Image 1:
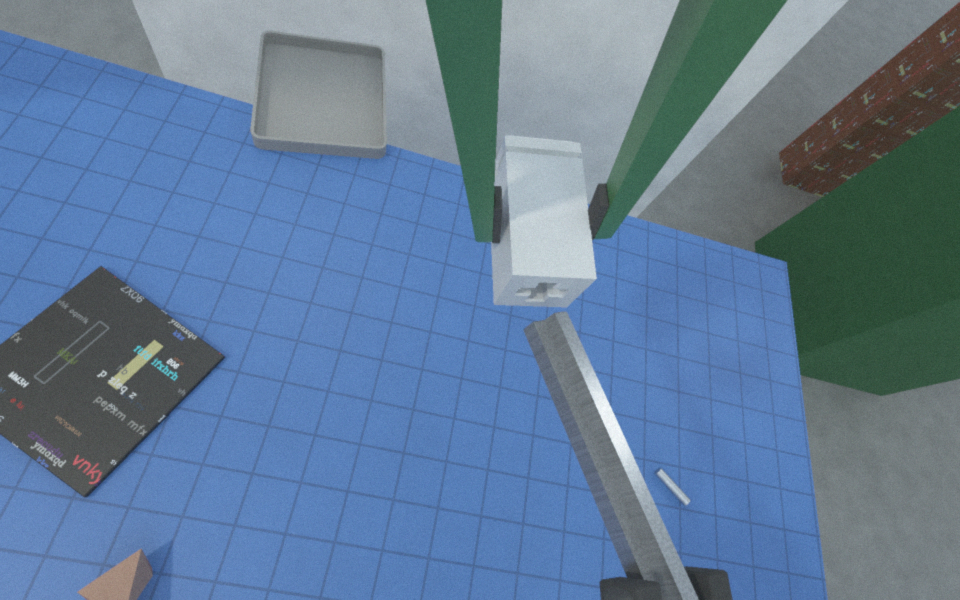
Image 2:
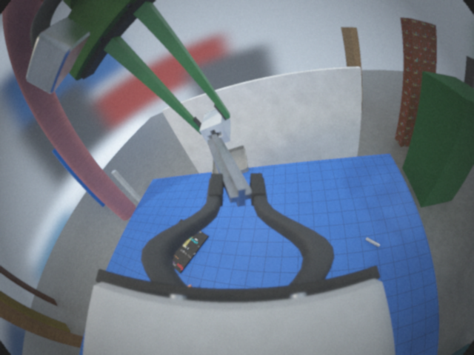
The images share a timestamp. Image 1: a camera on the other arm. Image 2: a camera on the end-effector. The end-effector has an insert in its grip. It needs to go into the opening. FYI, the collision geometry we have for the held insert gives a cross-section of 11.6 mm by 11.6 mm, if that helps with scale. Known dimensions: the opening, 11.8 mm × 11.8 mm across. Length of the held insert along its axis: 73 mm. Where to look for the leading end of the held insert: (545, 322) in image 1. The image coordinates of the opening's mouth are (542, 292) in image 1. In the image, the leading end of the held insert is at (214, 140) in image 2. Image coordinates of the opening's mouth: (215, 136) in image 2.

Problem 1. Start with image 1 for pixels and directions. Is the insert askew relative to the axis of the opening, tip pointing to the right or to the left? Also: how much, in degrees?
left, 19 deg
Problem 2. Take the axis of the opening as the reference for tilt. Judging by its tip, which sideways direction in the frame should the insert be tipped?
Right
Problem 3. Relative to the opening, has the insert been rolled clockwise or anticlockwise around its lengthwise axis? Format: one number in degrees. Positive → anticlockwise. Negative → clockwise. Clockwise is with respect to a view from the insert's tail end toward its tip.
-23
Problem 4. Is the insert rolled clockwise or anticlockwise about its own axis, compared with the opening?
clockwise
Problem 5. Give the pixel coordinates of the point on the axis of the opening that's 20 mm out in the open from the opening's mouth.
(548, 373)
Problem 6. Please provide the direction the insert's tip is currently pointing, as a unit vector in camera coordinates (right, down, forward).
[-0.35, -0.88, 0.33]
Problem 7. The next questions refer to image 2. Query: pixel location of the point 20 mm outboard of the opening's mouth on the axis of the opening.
(213, 150)
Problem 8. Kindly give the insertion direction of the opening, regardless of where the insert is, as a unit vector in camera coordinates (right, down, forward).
[-0.02, -0.72, 0.70]
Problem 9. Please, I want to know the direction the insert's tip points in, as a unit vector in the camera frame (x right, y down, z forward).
[-0.29, -0.55, 0.78]
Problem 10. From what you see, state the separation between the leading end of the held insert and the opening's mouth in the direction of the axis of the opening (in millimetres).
7.7 mm
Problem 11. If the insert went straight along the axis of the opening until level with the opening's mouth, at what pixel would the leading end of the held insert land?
(215, 135)
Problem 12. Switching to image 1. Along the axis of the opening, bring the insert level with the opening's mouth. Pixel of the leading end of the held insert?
(542, 292)
